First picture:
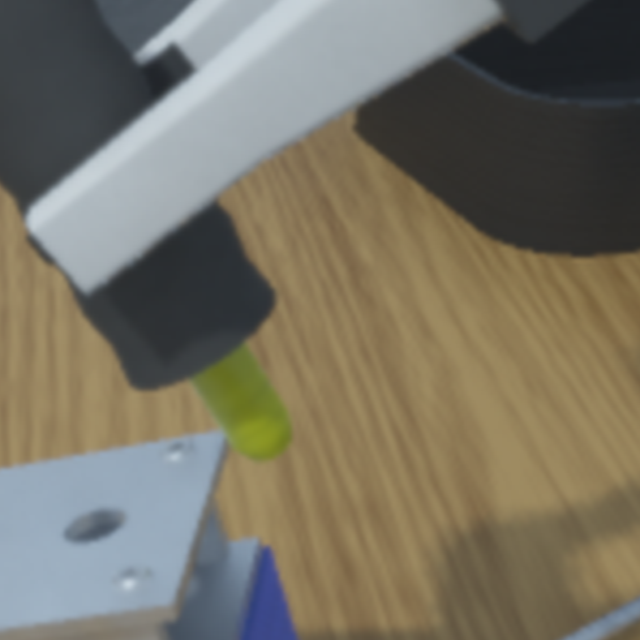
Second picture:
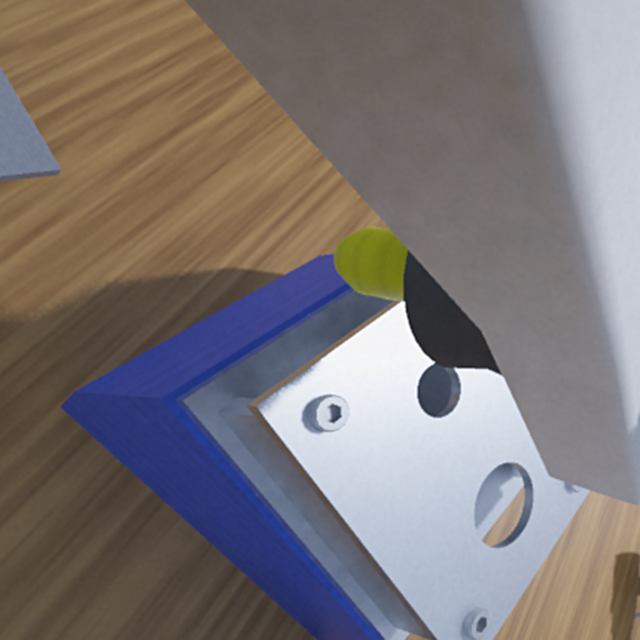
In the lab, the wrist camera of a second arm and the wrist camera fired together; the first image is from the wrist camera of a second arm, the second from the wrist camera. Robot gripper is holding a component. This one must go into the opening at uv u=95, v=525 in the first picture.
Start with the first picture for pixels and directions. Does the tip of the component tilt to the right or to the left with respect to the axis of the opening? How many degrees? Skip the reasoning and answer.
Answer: right, 15.3°

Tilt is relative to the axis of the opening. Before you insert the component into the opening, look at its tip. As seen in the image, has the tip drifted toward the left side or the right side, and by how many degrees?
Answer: The right side, 15.3 degrees
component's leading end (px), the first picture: (272, 448)
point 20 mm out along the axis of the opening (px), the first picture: (43, 376)
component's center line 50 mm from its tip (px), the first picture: (36, 78)
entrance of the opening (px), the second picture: (439, 390)
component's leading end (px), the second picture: (352, 257)
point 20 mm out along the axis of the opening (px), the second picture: (550, 394)
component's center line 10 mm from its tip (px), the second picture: (422, 270)
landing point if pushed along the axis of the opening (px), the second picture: (330, 260)
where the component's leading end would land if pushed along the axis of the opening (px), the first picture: (281, 478)
